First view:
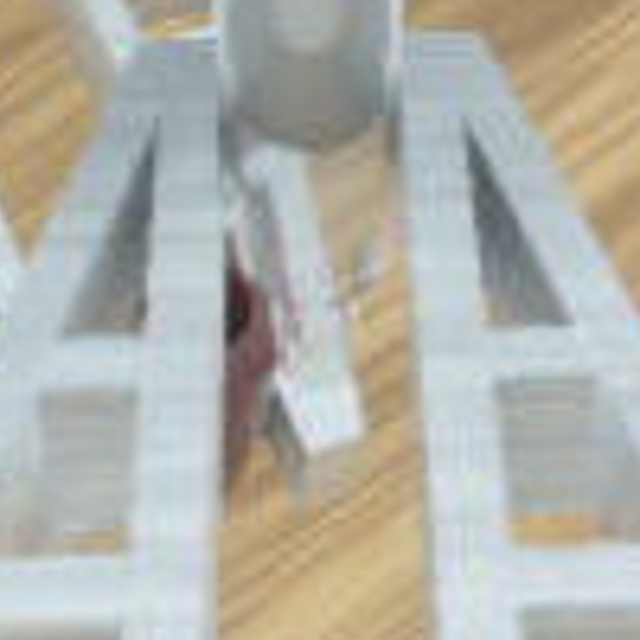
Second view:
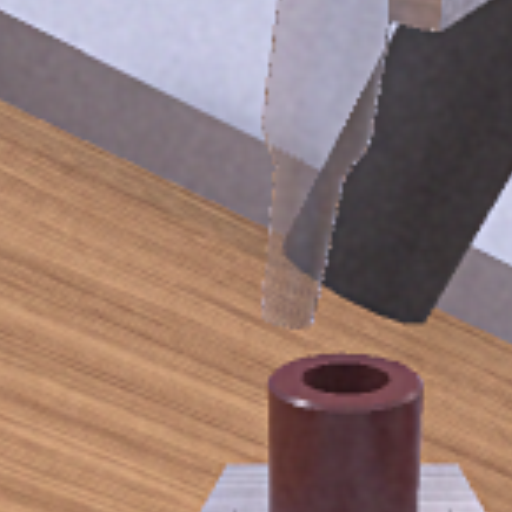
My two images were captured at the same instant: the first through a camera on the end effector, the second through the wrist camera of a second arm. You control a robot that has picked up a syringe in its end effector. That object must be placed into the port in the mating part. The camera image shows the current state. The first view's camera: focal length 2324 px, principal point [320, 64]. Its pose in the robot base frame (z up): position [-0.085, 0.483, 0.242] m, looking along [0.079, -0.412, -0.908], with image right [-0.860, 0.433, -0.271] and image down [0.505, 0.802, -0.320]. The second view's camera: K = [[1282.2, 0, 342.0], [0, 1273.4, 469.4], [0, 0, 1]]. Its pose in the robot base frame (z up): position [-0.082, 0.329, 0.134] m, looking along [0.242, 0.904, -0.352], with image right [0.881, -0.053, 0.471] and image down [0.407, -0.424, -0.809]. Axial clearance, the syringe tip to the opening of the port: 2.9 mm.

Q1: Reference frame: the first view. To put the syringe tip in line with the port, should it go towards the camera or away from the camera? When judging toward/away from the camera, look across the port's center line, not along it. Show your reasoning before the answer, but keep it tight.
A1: The first view: tip at [315, 355], port at [194, 304]
The second view: tip at [287, 318], port at [345, 378]
Let g be the gap along the axis, d the offset away from the first view's camera, and s the offset to the right in the first view
s ≈ 8.3 mm
In the first view it looks -1.3 mm out along the axis: 0.44 g + 0.9 d - 0.06 s = -1.3
In the second view it looks 5.2 mm out along the axis: 0.93 g - 0.29 d + 0.22 s = 5.2
Solving: g = 2.9 mm, d = -2.3 mm
So: away
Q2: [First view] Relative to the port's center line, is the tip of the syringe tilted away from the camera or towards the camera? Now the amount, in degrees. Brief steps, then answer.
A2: If it were straight, the syringe would be seen about 26° from end-on
It's seen about 24° from end-on
Its tail end leans 26 - 24 = 2° towards the camera, so its tip points away from the camera
So: 2° away
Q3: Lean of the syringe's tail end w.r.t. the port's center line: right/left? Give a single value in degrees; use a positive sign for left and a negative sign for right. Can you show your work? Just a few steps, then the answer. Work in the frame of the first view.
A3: Tip at [315, 355]
30 mm back along its center line: [310, 116]
If it were straight, that would be at [402, 119]
The difference has a component of 88.7 px left
At about 19.19 px/mm, that's 88.7 / 19.19 = 4.6 mm
Its tail end leans asin(4.6 / 30) = 9° that way, so its tip points right
So: +9
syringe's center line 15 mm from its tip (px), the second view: [313, 150]
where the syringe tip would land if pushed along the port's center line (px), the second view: [287, 349]
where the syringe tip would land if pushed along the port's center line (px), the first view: [308, 373]
